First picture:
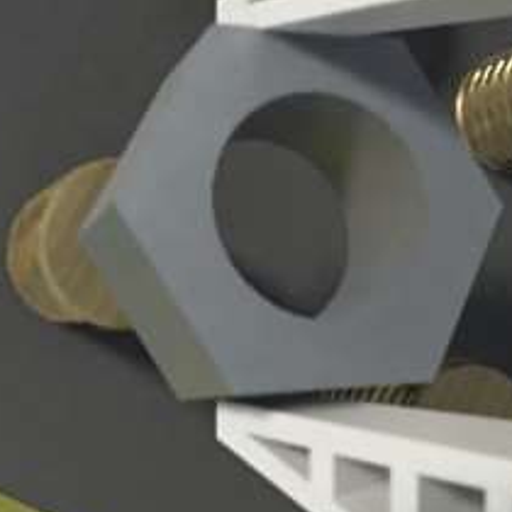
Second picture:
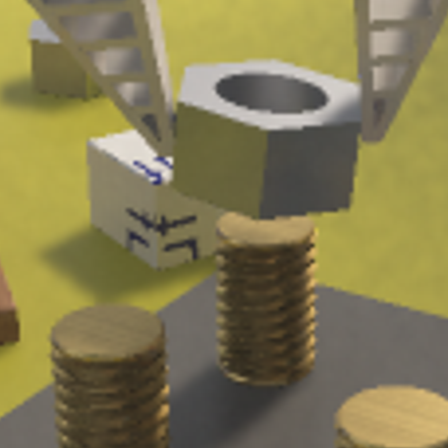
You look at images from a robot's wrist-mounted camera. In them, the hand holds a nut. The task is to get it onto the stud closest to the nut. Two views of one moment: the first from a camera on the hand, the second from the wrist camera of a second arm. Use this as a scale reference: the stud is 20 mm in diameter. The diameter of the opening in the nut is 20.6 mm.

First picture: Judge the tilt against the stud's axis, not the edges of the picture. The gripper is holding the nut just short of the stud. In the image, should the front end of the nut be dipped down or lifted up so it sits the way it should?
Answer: up

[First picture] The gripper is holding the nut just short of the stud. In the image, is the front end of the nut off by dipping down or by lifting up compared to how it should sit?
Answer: down

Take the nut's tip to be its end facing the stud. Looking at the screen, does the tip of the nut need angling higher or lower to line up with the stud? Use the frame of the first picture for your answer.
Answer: Higher

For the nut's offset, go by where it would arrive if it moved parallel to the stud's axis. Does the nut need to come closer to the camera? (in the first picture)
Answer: Yes.

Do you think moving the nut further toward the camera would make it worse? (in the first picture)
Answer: No

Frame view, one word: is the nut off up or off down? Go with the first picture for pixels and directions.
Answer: down

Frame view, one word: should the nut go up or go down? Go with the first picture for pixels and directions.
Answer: up

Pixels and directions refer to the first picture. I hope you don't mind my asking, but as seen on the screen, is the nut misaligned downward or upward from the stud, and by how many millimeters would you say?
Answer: Downward, 2.1 mm
